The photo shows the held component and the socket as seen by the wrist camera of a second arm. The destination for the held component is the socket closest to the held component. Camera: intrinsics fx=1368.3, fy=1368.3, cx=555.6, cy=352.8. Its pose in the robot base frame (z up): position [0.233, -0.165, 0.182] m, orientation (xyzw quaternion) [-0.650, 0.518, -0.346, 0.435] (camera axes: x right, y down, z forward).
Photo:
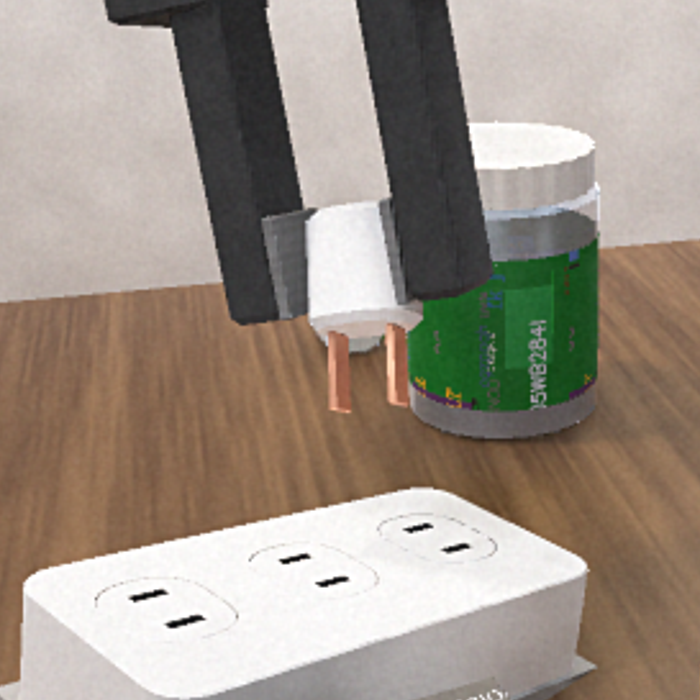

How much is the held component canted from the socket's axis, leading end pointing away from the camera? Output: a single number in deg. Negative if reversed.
-26
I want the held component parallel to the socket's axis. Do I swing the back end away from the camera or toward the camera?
toward
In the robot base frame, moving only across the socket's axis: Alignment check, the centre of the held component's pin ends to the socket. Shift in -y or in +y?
+y
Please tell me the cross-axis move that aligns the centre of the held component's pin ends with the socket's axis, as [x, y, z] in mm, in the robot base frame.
[-2.2, 7.5, 1.1]
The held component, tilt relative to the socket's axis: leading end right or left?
right
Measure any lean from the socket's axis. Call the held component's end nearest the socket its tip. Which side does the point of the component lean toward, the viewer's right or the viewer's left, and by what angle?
The viewer's right, 8°
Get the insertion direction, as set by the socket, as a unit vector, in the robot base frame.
[-0.16, 0.10, -0.98]
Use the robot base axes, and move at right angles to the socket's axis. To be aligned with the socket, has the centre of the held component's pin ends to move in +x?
no
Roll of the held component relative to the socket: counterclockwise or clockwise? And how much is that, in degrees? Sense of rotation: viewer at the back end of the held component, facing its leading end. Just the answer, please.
25° counterclockwise
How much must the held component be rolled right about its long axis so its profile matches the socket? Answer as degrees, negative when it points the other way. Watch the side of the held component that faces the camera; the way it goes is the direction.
-25
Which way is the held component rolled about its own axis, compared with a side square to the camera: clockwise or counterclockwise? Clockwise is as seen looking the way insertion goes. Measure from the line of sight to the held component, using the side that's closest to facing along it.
clockwise
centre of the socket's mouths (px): (313, 569)
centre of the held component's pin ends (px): (369, 408)
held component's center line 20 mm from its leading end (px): (365, 310)
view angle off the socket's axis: 66°
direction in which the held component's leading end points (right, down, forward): [0.06, 0.98, -0.18]
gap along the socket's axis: 35.6 mm
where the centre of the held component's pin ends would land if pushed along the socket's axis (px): (352, 573)
